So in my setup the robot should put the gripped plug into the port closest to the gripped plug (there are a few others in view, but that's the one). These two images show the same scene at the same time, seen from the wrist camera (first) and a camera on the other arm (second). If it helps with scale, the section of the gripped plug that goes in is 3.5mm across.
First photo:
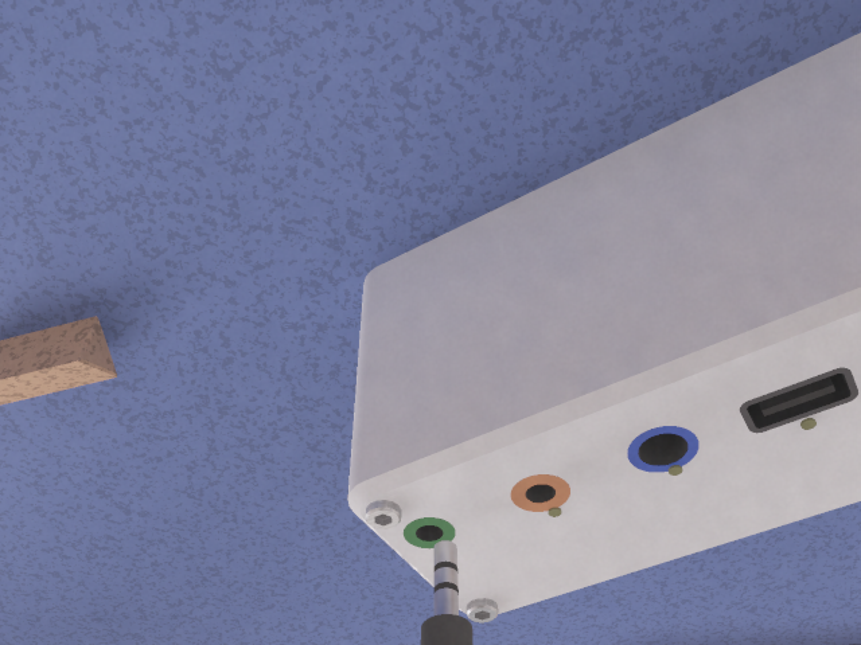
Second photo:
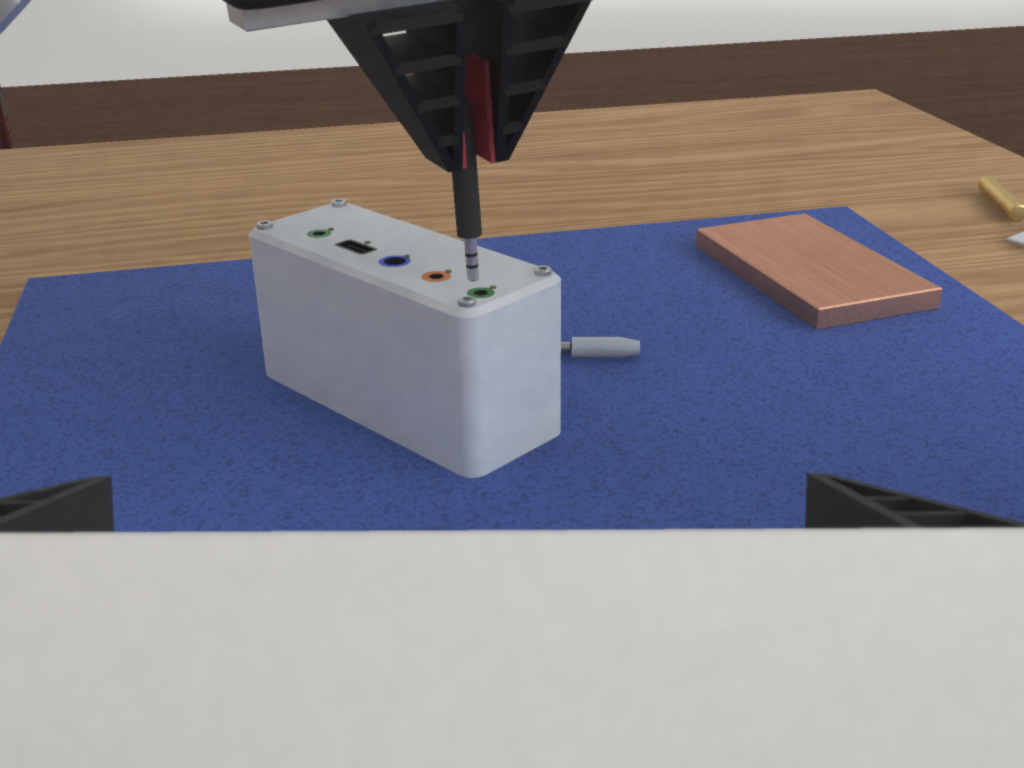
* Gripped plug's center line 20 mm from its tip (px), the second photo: (468, 214)
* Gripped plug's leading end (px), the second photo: (473, 279)
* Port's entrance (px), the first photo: (429, 533)
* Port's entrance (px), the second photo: (480, 292)
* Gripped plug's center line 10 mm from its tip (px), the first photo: (446, 603)
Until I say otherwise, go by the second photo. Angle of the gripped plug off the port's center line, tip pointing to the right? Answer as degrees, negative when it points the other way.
2
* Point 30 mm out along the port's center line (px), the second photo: (477, 192)
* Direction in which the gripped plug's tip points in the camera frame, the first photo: [0.00, -0.62, 0.78]
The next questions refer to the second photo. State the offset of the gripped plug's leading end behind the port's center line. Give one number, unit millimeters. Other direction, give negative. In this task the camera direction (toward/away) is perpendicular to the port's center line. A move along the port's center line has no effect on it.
1.9
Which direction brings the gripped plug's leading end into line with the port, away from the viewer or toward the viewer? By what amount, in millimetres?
1.9 mm toward
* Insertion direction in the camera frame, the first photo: [-0.01, -0.66, 0.75]
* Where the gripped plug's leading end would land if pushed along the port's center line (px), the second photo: (473, 290)
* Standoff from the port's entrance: 3.3 mm
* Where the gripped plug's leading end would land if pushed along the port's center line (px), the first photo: (444, 527)
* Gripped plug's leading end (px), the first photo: (445, 545)
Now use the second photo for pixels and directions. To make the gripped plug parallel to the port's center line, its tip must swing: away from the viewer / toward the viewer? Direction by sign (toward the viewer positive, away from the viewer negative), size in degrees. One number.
1
